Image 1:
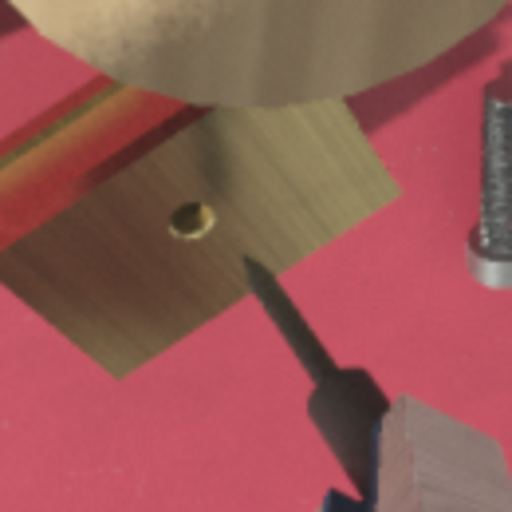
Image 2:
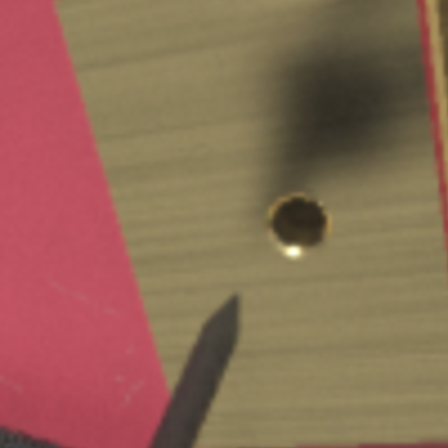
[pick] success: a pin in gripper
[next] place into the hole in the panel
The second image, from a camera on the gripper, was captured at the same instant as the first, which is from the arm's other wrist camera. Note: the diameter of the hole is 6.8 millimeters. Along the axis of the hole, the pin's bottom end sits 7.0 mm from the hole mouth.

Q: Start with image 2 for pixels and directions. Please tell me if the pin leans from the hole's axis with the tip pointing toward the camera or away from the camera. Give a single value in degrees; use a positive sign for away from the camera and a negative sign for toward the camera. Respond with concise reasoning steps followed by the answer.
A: If it were straight, the pin would be seen about 34° from end-on
It's seen about 43° from end-on
Its back end leans 43 - 34 = 9° away from the camera, so its tip points toward the camera
Answer: -9
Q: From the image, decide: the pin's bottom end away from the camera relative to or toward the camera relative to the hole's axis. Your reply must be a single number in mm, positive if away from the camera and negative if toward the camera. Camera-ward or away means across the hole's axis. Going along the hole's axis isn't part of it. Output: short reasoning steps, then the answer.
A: Image 2: tip at (237, 294), hole at (298, 226)
Image 1: tip at (243, 254), hole at (191, 220)
Let g be the gap along the axis, d the offset away from image 2's camera, and s the offset to the right in image 2
s ≈ -3.5 mm
In image 2 it looks 9.8 mm out along the axis: 0.51 g + 0.86 d + 0.02 s = 9.8
In image 1 it looks 6.2 mm across the axis (right is positive): 0.96 d + 0.26 s = 6.2
Solving: g = 6.9 mm, d = 7.4 mm
Answer: +7.4
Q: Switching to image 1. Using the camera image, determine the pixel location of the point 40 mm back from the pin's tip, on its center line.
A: (354, 416)
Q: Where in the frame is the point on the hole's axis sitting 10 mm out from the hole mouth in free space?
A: (205, 257)
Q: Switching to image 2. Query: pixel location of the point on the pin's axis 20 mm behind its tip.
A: (187, 409)
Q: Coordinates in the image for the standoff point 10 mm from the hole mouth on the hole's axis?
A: (280, 270)
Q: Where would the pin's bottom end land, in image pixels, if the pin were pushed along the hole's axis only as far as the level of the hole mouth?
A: (250, 264)
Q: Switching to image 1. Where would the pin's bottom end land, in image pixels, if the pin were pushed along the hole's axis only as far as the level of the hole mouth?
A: (233, 229)
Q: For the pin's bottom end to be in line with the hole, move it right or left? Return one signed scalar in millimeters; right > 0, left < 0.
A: -6.0
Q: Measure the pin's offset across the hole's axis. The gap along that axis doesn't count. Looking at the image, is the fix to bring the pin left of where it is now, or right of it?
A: The fix is to bring it left.
